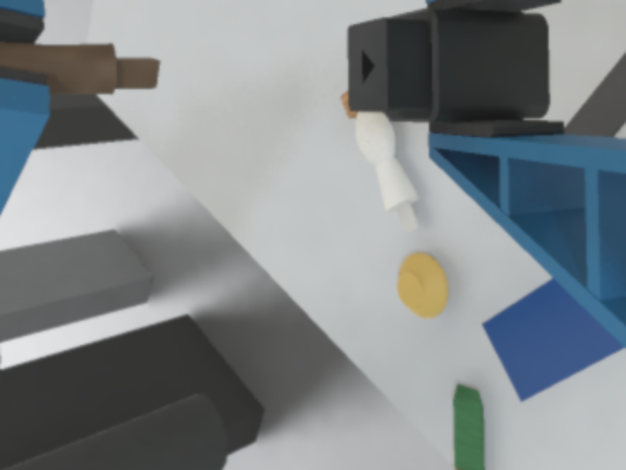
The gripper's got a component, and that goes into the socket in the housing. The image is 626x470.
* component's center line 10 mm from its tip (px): [57, 69]
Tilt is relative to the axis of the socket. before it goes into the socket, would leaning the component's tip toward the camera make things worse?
no
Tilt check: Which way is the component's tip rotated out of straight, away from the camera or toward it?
The tip is rotated 4° away from the camera.
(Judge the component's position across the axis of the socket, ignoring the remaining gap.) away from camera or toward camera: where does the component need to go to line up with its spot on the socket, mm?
toward camera, 3 mm
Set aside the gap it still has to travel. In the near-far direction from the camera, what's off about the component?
It's too far from the camera.
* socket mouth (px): [366, 66]
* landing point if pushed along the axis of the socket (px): [357, 69]
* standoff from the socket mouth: 25 mm
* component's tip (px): [156, 68]
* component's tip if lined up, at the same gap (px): [161, 65]
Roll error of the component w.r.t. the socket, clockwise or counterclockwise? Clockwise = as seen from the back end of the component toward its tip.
counterclockwise
